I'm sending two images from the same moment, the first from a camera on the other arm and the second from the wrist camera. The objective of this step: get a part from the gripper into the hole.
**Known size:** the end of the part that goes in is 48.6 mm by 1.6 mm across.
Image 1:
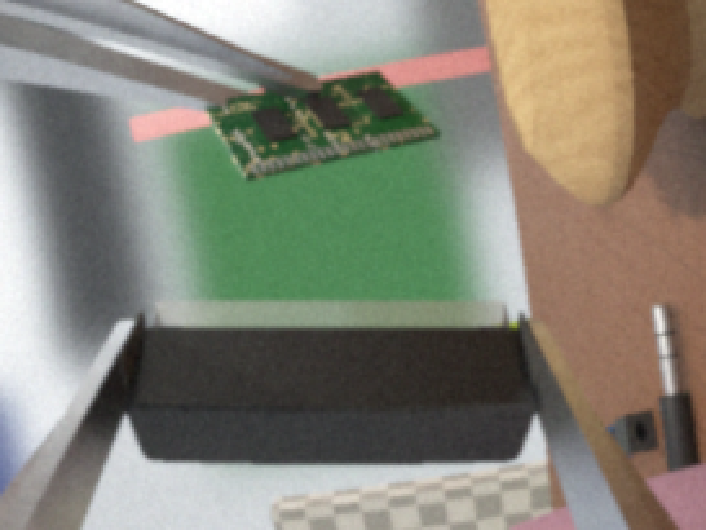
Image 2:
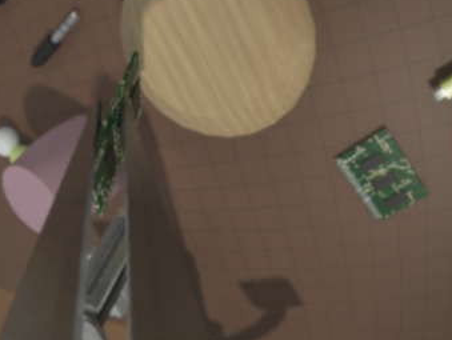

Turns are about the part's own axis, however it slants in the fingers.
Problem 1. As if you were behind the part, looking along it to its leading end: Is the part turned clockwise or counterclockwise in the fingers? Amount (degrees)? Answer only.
clockwise, 18°

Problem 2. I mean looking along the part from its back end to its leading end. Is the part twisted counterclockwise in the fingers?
no
